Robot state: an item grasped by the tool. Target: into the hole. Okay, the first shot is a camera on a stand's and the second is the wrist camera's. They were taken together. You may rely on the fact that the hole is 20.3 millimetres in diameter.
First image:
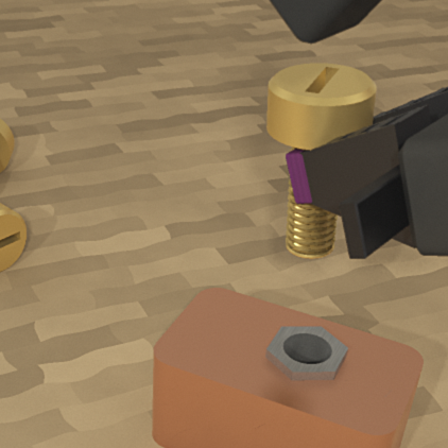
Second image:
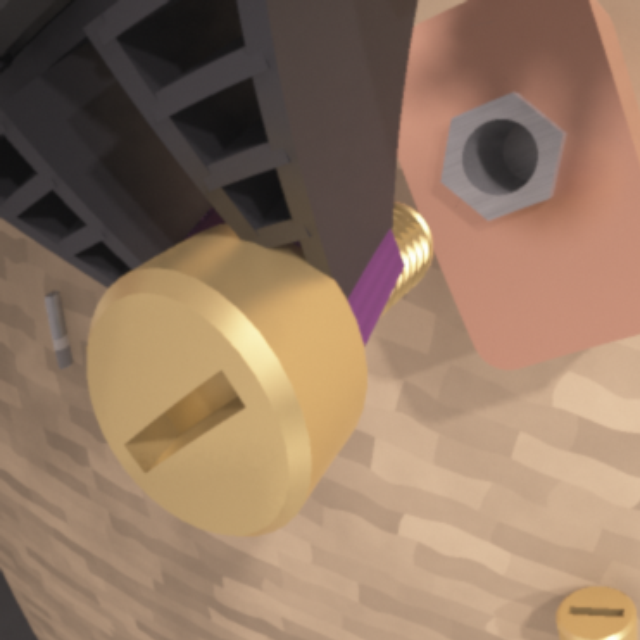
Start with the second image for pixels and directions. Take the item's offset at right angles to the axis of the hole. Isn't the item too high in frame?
No

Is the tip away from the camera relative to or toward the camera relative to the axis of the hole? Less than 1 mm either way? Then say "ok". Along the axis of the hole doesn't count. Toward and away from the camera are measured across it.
away

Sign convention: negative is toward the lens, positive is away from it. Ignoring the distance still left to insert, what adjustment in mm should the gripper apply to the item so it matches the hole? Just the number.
-15.7

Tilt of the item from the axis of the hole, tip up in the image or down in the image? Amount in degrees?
up, 4 degrees

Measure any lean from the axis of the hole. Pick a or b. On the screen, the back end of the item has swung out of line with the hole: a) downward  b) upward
a

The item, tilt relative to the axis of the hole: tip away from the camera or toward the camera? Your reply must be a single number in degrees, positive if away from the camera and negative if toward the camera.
1

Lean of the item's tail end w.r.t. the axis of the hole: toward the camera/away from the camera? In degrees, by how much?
toward, 1 degree
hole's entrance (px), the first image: [307, 348]
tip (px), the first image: [309, 246]
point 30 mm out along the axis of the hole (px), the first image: [317, 288]
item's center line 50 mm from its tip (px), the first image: [318, 128]
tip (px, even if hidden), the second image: [392, 245]
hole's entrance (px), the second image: [499, 157]
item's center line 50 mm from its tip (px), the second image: [252, 354]
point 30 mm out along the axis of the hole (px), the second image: [454, 167]
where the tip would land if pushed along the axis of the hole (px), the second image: [456, 214]
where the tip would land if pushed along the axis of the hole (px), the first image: [298, 320]

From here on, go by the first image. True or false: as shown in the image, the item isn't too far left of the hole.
False

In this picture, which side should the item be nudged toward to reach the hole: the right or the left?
It should be nudged toward the right.
